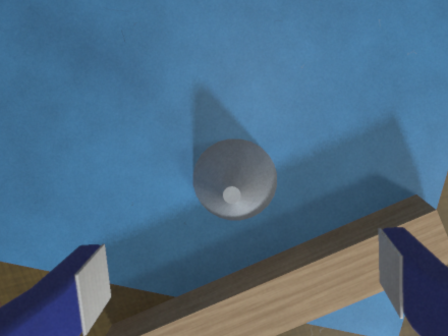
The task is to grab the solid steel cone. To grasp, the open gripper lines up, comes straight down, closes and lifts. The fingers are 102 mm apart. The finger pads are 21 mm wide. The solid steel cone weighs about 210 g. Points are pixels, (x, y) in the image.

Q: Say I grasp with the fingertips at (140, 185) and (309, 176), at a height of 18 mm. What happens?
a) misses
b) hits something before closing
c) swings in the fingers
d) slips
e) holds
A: d
